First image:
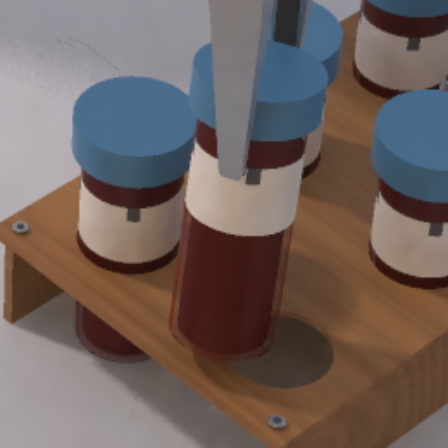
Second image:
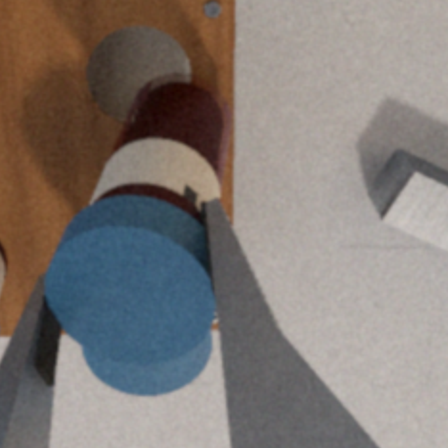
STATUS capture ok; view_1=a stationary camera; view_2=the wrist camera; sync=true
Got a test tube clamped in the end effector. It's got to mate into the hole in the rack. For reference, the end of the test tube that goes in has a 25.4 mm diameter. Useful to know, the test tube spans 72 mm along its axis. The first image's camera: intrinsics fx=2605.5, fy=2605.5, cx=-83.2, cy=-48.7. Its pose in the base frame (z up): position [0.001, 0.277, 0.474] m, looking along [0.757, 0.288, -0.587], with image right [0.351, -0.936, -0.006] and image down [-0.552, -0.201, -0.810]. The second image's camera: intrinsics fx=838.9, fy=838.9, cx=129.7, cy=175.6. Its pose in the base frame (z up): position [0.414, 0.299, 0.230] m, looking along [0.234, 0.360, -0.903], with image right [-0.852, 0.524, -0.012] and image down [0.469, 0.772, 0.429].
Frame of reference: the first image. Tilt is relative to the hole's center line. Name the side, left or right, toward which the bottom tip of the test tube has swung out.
left
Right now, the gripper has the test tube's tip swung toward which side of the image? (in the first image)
Left
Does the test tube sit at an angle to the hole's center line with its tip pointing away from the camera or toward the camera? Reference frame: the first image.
toward
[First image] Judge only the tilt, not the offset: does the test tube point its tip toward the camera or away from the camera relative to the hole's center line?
toward
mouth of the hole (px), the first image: (279, 348)
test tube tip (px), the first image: (221, 333)
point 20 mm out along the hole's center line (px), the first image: (285, 287)
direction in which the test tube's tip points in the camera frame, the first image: [-0.07, 0.90, 0.44]
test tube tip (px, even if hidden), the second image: (180, 118)
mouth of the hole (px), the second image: (138, 77)
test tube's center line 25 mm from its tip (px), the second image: (166, 168)
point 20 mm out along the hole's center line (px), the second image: (138, 105)
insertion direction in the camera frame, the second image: [0.01, -0.43, 0.90]
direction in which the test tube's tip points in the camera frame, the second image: [0.18, -0.50, 0.85]
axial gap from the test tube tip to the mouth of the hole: 4 mm
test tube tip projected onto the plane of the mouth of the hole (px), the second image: (180, 112)
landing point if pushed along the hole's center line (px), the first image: (220, 346)
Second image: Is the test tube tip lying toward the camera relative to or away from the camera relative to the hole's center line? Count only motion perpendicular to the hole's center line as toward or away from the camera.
away
